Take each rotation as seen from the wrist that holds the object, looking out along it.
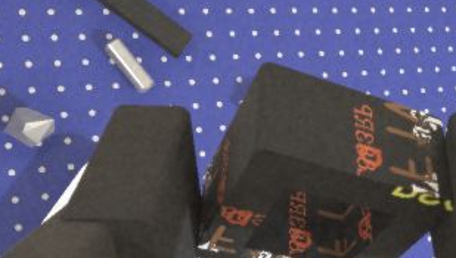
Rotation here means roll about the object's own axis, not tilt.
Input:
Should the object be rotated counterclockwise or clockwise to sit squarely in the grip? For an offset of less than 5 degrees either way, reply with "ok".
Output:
Counterclockwise
